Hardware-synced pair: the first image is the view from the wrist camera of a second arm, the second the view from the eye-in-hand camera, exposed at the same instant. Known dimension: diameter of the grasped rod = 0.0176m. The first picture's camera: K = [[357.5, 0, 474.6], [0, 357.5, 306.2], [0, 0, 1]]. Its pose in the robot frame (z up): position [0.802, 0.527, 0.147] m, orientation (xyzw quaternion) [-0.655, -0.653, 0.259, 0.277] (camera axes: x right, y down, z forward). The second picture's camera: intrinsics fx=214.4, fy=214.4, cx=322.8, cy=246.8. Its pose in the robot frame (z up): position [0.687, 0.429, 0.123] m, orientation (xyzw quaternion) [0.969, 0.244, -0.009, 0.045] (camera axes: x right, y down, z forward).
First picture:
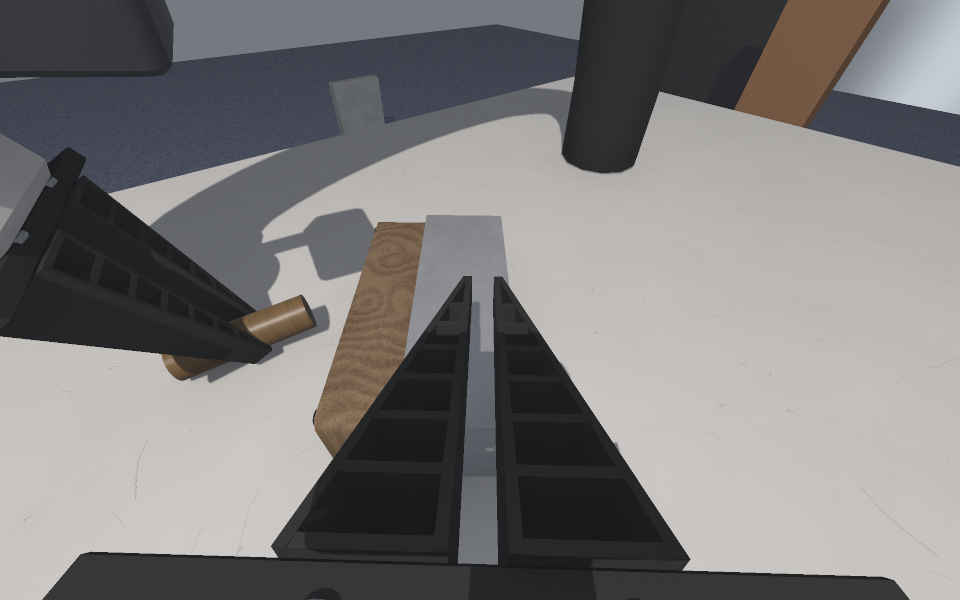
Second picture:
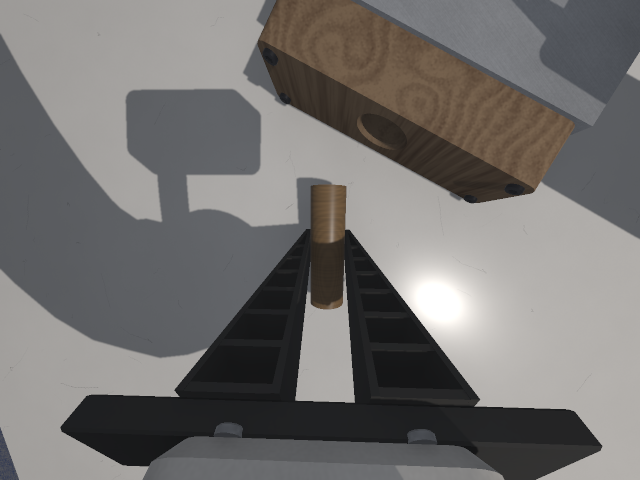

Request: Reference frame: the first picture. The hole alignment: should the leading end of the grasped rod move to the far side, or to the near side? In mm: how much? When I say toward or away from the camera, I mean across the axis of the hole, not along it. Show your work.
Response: The first picture: tip at [308, 310], hole at [364, 318]
The second picture: tip at [328, 186], hole at [381, 133]
Let g be the gap along the axis, d the offset away from the first picture's camera, and s the offset downward in the first picture
s ≈ -3.8 mm
In the first picture it looks 26.6 mm out along the axis: 0.96 g - 0.27 d = 26.6
In the second picture it looks -10.4 mm across the axis (right is positive): -0.68 d + 0.74 s = -10.4
Solving: g = 30.8 mm, d = 11.2 mm
So: Near side, 11.2 mm
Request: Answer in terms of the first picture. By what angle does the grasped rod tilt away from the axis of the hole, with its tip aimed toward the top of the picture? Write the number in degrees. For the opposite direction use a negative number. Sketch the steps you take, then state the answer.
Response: Tip at [308, 310]
50 mm back along its center line: [201, 353]
If it were straight, that would be at [207, 310]
The difference has a component of 41.9 px toward the bottom of the picture
At about 2.07 px/mm, that's 41.9 / 2.07 = 20.2 mm
Its tail end leans asin(20.2 / 50) = 24° that way, so its tip points toward the top of the picture
So: 24
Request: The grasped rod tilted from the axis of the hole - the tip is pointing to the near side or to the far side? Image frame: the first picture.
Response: Far side
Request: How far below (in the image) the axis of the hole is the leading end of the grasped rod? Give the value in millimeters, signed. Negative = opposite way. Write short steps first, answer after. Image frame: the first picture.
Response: Tip at [308, 310], hole at [364, 318]
Gap along the axis ≈ 30.8 mm
Pushed straight in, it lands at [370, 311]
Its miss has a component of 7.8 px toward the top of the picture
Scale that way ≈ 2.04 px/mm
Offset = 7.8 / 2.04 = 3.8 mm
So: -3.8
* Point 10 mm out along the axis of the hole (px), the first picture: [342, 318]
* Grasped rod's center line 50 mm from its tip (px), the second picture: [327, 283]
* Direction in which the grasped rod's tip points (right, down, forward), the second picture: [0.01, -0.98, -0.19]
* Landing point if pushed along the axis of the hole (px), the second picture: [359, 128]
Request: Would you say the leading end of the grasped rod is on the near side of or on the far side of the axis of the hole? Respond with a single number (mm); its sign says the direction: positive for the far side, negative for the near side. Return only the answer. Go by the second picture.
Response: 6.2
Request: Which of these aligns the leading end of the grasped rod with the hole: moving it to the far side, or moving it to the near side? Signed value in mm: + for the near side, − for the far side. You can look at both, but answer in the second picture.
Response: 6.2
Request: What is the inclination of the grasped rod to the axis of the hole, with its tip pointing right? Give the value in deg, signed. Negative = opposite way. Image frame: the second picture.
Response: -27
